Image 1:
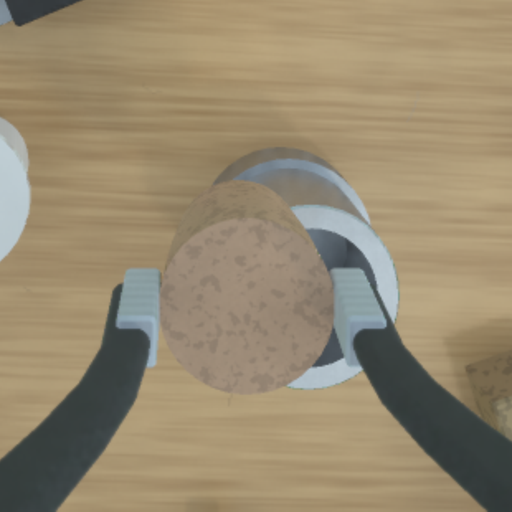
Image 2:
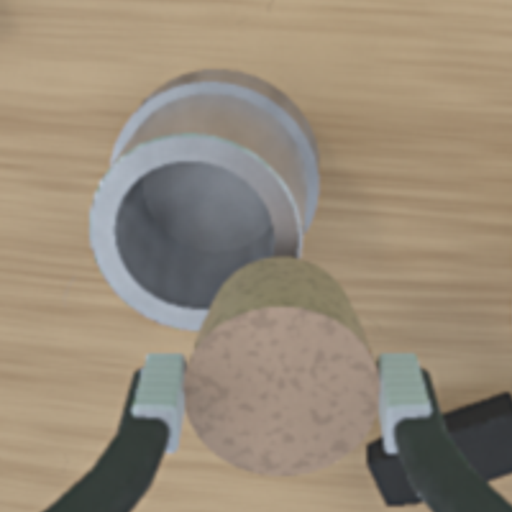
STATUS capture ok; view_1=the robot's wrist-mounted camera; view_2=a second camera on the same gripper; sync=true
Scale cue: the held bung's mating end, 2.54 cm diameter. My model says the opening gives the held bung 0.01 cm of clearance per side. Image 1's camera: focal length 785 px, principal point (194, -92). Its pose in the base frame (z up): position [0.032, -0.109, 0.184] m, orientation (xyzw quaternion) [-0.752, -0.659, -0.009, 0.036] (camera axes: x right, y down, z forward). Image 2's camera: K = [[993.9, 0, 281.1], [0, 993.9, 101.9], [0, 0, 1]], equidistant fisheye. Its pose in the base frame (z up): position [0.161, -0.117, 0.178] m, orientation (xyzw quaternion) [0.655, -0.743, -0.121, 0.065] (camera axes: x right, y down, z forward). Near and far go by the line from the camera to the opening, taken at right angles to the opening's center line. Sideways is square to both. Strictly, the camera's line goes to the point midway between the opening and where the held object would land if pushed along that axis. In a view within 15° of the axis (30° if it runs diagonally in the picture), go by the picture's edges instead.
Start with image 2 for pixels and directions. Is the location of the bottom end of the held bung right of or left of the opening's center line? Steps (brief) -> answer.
Leading end at (281, 322), opening at (193, 237)
Gap along the axis ≈ 4.2 mm
Pushed straight in, it lands at (283, 310)
Its miss has a component of 104.0 px right
Scale that way ≈ 6.27 px/mm
Offset = 104.0 / 6.27 = 16.6 mm
Answer: right
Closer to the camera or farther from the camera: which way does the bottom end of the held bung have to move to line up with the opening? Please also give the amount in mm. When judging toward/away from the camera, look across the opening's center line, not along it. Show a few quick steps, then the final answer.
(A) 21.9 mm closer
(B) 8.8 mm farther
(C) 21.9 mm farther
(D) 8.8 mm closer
Image 2: leading end at (281, 322), opening at (193, 237)
Image 1: leading end at (238, 241), opening at (310, 297)
Let g be the gap along the axis, d the offset away from image 2's camera, and s the offset to the right in image 2
s ≈ 16.6 mm
In image 2 it looks 7.9 mm out along the axis: 0.42 g + 0.9 d - 0.11 s = 7.9
In image 1 it looks -13.5 mm out along the axis: 0.44 g - 0.71 d - 0.55 s = -13.5
Solving: g = 4.3 mm, d = 8.8 mm
Answer: D
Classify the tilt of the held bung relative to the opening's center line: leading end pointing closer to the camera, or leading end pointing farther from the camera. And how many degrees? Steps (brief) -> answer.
Leading end at (281, 322)
20 mm back along its center line: (281, 383)
If it were straight, that would be at (272, 388)
The difference has a component of 6.6 px closer to the camera
At about 6.03 px/mm, that's 6.6 / 6.03 = 1.1 mm
Its back end leans asin(1.1 / 20) = 3° that way, so its leading end points farther from the camera
Answer: farther, 3 degrees
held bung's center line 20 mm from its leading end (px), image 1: (245, 295)
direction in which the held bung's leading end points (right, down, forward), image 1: [0.00, 0.00, 1.00]
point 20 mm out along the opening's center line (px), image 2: (173, 293)
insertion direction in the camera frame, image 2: [0.06, -0.26, 0.96]
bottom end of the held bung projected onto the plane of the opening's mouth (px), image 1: (235, 232)
